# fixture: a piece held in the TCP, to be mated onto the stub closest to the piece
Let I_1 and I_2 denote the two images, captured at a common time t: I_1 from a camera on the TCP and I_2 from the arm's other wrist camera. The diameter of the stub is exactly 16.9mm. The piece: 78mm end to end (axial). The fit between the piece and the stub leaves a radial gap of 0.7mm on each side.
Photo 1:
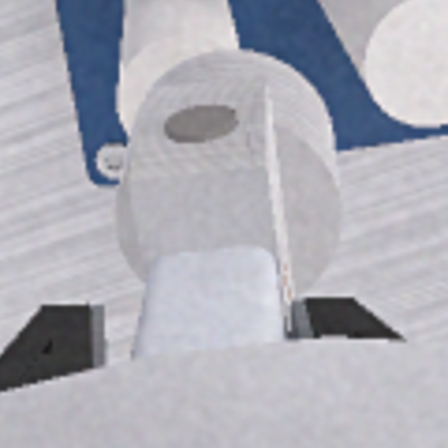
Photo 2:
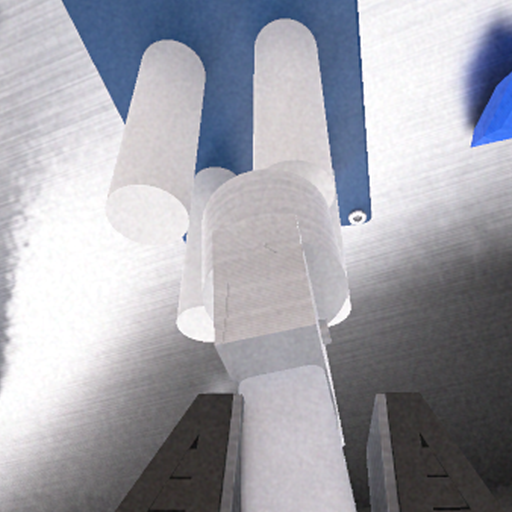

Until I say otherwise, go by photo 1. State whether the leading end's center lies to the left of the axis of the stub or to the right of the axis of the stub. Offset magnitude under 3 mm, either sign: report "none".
right
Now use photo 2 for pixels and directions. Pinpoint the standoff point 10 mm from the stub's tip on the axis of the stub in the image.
(295, 229)
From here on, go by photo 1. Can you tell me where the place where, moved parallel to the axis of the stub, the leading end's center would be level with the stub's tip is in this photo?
(225, 117)
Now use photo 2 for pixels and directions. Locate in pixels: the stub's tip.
(293, 194)
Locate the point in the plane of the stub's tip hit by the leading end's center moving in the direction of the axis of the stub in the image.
(267, 186)
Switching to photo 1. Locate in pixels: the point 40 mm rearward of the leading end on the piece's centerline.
(221, 327)
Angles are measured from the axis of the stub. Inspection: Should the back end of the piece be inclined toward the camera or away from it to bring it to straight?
The back end should be inclined 4.9° toward the camera.
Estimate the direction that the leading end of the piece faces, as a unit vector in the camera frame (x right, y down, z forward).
[0.12, -0.49, 0.87]
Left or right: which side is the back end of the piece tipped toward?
Left
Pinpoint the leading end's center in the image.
(230, 145)
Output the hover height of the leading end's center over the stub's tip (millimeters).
10.9 mm
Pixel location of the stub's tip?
(183, 100)
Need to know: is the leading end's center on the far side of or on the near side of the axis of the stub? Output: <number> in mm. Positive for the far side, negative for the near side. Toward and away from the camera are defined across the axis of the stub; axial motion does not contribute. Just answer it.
3.0
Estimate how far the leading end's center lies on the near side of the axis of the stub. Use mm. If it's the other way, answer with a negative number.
-3.0
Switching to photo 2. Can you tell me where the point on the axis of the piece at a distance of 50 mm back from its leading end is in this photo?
(299, 470)
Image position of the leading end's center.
(267, 224)
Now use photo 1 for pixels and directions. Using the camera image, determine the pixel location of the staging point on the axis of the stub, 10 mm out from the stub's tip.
(185, 125)
